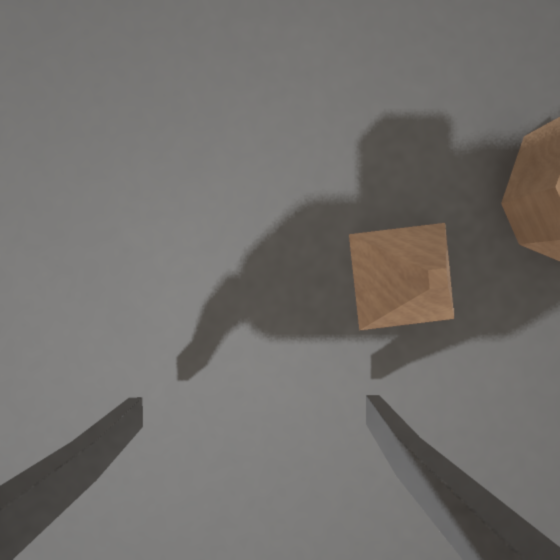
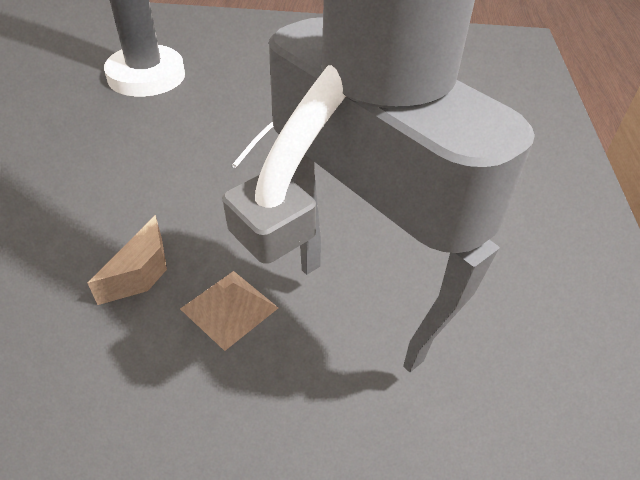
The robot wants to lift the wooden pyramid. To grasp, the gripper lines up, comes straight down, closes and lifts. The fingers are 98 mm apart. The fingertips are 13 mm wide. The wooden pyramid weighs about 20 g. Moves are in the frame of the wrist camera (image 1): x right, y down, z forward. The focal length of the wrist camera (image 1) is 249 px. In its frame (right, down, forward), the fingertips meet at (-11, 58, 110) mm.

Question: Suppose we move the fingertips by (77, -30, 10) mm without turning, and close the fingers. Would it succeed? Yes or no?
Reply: No
